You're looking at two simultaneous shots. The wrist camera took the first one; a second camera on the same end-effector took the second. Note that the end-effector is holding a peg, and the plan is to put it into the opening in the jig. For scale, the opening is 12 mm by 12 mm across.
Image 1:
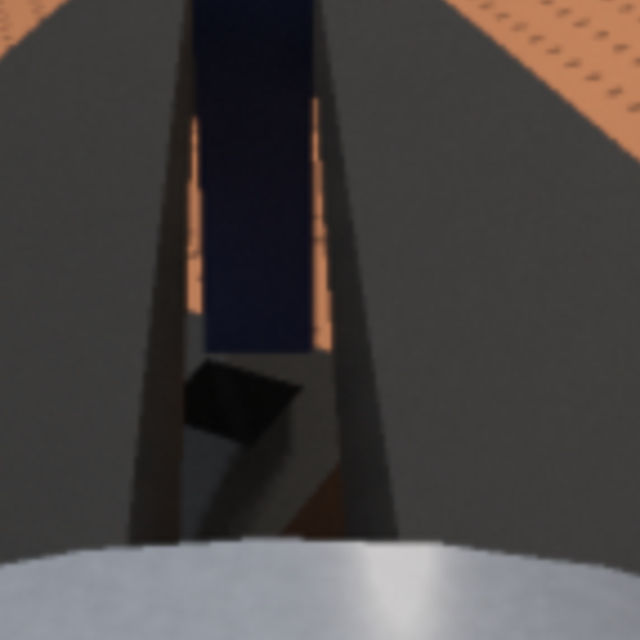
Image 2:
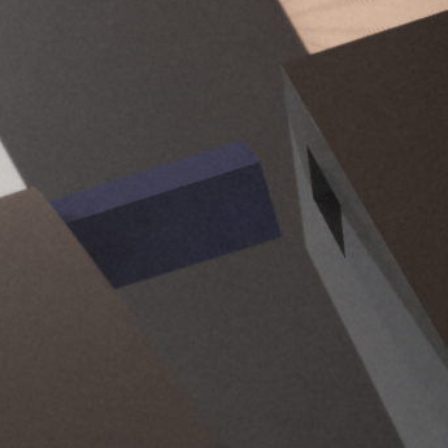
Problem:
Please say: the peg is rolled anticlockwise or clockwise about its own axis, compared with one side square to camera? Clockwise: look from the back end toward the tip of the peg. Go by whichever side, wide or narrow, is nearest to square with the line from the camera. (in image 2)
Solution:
Clockwise
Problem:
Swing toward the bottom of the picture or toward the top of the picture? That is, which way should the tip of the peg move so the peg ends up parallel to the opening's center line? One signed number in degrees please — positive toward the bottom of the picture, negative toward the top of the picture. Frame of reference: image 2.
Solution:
0
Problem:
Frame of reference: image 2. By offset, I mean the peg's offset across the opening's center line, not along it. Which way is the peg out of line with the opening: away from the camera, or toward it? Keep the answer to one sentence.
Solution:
It is out of line away from the camera.
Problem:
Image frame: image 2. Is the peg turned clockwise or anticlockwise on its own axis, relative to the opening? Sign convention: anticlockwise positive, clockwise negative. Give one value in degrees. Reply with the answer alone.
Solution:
29
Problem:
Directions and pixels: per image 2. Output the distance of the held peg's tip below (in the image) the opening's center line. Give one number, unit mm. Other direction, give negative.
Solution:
-4.6
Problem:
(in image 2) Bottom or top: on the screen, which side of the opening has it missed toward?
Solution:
top
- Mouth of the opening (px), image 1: [228, 401]
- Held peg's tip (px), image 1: [259, 323]
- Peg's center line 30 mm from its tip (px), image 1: [254, 70]
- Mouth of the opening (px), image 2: [325, 201]
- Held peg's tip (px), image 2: [261, 186]
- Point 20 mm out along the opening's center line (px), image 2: [189, 244]
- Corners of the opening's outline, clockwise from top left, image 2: [306, 143], [340, 204], [345, 259], [312, 198]
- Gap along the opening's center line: 7.4 mm
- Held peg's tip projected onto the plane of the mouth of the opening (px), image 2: [311, 171]
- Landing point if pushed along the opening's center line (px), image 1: [260, 379]
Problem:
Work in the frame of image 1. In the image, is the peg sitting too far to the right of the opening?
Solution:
Yes
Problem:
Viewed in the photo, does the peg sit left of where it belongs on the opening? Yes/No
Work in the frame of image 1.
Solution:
No
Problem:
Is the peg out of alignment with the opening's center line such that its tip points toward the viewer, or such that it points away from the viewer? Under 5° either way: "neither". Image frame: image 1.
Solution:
neither
